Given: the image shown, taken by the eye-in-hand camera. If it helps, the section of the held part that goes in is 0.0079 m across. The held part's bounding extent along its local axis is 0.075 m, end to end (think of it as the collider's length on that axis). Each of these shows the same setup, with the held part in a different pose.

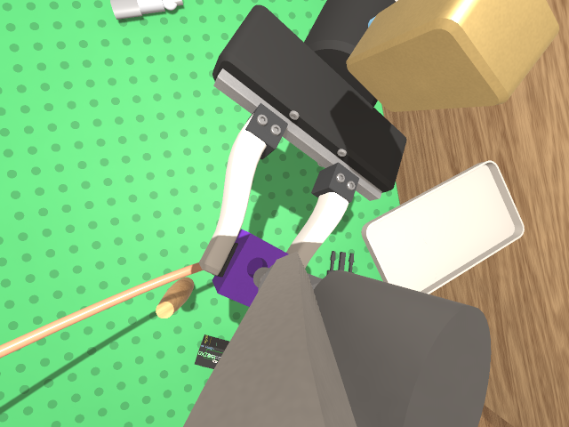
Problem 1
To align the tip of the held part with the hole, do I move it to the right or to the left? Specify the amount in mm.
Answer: 1.2 mm right

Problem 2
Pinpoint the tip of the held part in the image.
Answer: [263, 277]

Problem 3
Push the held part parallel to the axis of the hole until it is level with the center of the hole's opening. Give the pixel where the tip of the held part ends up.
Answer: [254, 269]

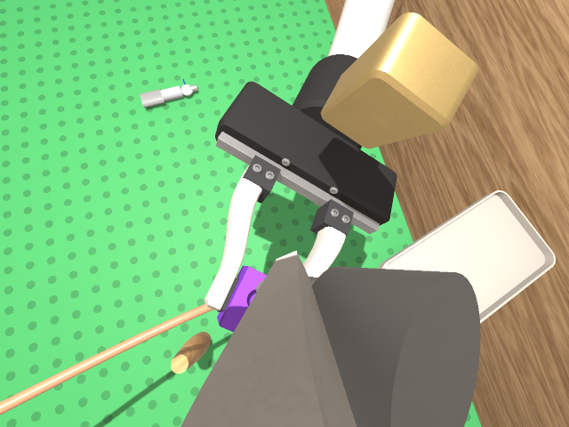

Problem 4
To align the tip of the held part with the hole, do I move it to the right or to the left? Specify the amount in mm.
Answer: 0.5 mm right

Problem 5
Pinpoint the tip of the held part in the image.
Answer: [266, 290]

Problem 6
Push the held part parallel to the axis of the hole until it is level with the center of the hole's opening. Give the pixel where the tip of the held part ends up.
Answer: [256, 285]

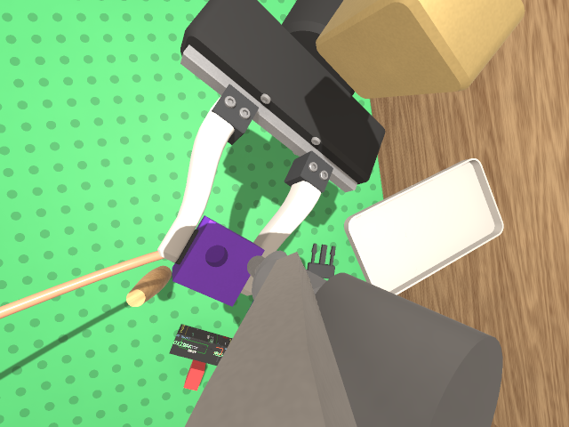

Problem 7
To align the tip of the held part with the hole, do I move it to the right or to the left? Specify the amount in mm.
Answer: 12.1 mm left

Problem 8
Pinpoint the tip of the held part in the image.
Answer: [257, 266]

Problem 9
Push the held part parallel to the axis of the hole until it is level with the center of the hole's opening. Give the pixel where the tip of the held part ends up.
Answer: [246, 256]

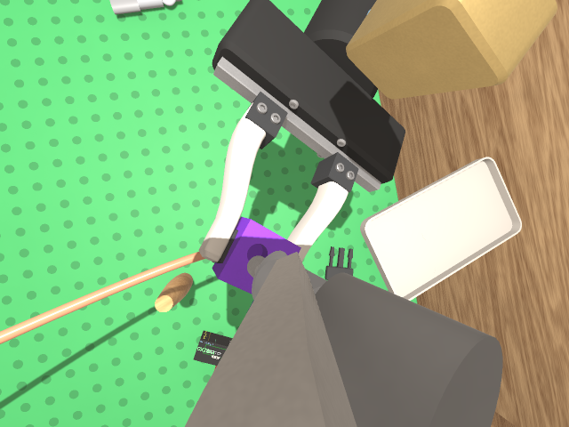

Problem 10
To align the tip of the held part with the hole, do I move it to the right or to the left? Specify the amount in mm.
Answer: 3.7 mm right

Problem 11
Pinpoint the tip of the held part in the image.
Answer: [257, 266]

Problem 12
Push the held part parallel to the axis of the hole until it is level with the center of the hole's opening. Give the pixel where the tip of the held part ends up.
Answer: [248, 259]

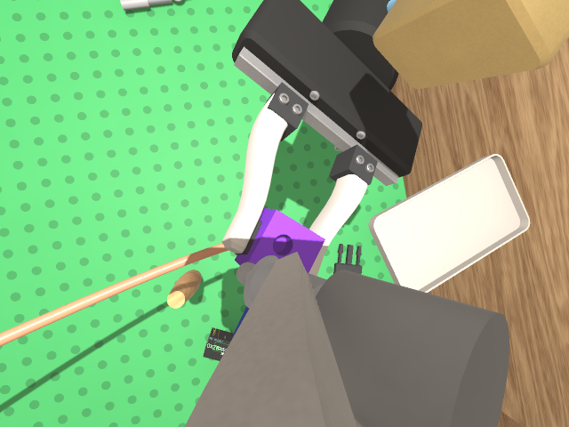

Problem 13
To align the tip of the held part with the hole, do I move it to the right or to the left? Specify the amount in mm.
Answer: 17.1 mm right

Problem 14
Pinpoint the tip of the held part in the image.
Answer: [246, 272]

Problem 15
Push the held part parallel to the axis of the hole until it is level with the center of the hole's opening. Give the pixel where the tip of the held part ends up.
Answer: [242, 268]

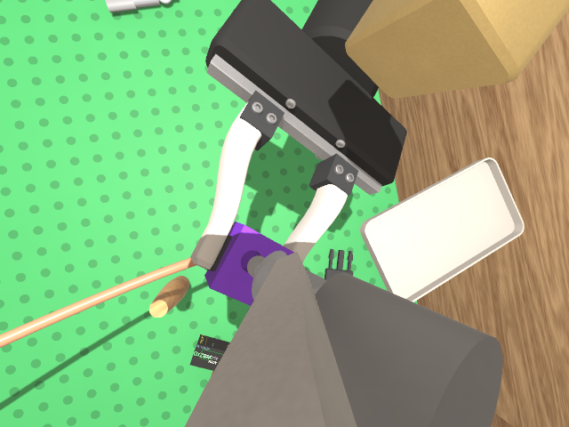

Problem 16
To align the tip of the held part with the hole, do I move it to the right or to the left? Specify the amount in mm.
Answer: 0.0 mm

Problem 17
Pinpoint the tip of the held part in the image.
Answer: [257, 266]

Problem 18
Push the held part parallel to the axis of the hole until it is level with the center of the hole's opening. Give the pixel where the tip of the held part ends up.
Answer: [251, 261]

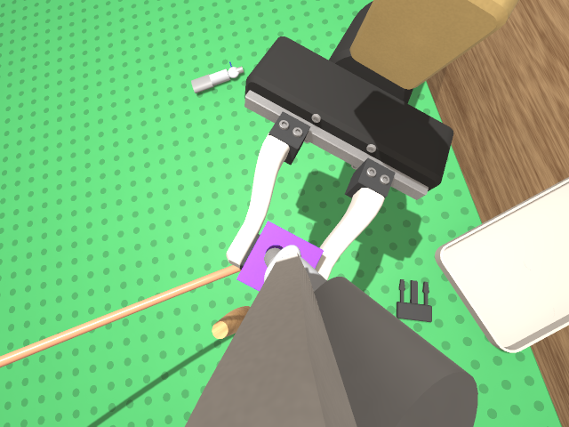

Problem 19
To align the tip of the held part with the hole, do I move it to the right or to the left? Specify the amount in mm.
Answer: 1.2 mm right

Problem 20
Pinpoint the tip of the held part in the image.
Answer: [274, 258]

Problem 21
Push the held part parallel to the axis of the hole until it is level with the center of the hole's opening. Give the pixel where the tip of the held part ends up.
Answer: [272, 257]

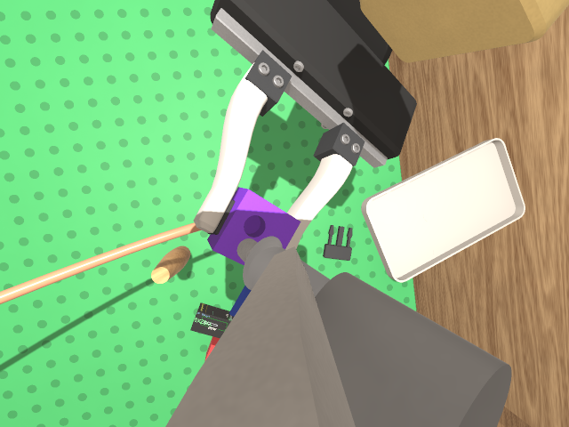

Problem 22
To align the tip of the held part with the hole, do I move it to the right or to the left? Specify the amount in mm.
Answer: 5.5 mm right

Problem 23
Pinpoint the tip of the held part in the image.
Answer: [247, 248]

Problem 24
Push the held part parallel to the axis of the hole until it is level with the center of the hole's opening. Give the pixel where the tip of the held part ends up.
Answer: [241, 242]
